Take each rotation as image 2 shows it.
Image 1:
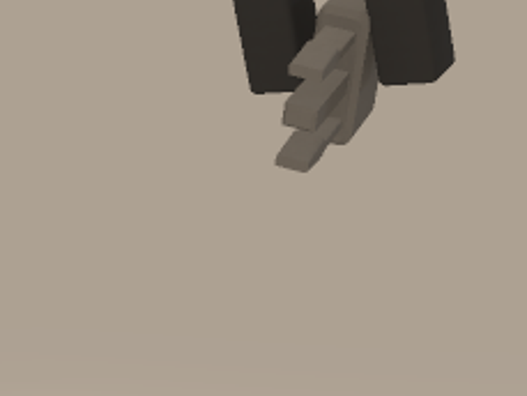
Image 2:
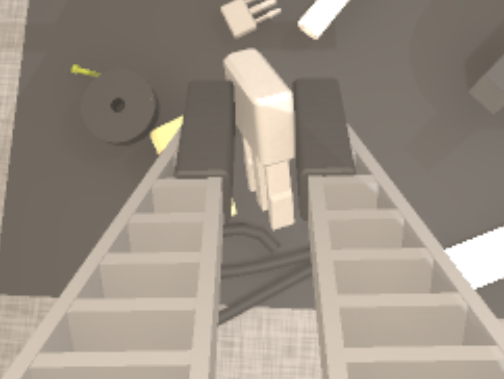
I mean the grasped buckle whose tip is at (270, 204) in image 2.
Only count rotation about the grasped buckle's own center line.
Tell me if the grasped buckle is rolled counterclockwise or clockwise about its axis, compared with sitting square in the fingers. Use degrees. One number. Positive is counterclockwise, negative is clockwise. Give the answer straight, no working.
+19
